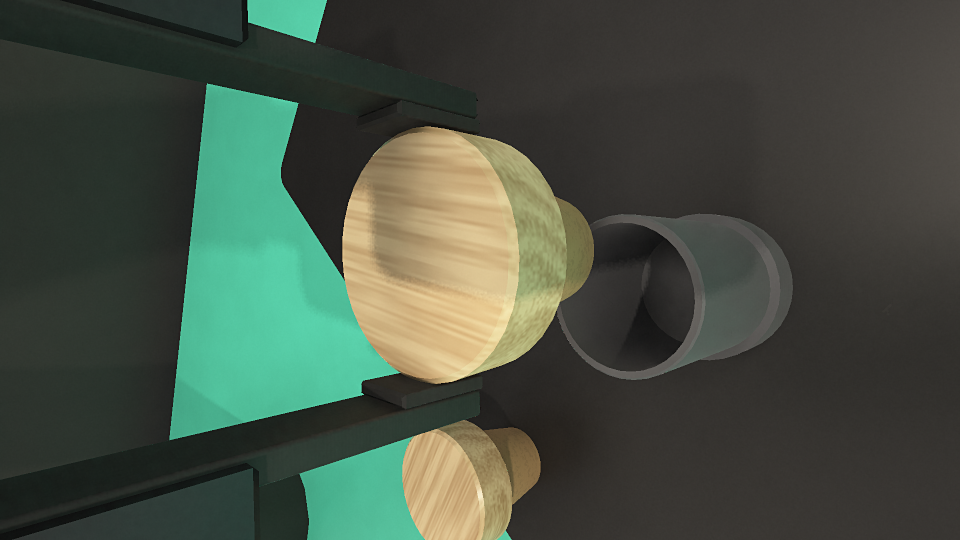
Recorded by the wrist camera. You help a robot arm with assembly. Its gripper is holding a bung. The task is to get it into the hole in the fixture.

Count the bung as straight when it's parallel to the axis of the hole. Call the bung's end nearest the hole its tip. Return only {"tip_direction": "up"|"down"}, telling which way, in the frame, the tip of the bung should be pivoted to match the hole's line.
{"tip_direction": "down"}

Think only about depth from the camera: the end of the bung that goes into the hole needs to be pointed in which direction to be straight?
Toward the camera

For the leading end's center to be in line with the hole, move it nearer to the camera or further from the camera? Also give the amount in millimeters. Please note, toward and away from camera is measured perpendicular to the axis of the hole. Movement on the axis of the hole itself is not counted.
nearer, 14.5 mm

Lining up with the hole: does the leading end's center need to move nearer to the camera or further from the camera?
nearer
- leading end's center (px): (547, 249)
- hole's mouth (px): (620, 297)
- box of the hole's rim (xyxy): [559, 222, 694, 371]
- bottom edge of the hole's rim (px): (624, 371)
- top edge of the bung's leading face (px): (543, 198)
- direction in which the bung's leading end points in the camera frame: [0.66, -0.06, 0.75]
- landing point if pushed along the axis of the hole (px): (557, 249)
